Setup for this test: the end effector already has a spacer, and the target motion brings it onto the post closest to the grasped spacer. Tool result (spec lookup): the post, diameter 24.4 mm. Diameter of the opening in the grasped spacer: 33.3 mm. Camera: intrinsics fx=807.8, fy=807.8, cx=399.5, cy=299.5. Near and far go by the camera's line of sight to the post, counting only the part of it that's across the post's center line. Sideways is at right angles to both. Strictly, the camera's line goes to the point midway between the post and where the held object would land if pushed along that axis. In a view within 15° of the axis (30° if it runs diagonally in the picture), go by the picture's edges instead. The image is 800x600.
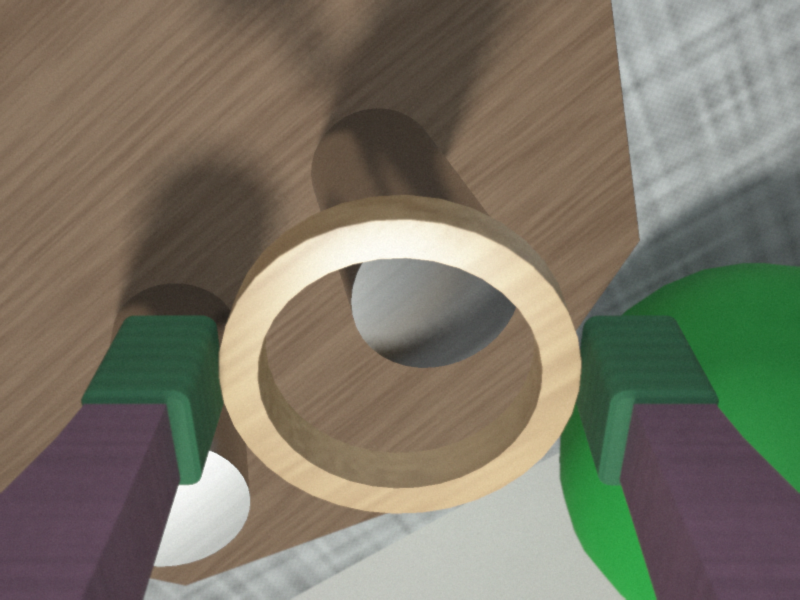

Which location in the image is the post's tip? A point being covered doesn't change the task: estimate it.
[438, 295]
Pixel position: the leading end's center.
[399, 350]
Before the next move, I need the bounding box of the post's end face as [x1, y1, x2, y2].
[351, 214, 521, 367]
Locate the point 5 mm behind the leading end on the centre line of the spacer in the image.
[399, 374]
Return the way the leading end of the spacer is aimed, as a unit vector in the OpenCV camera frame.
[0.00, -0.51, 0.86]
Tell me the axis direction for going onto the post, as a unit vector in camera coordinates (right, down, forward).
[-0.21, -0.49, 0.85]
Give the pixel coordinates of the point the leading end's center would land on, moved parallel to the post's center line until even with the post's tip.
[381, 302]
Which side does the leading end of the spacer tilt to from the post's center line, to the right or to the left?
right
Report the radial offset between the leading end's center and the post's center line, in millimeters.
8.0 mm
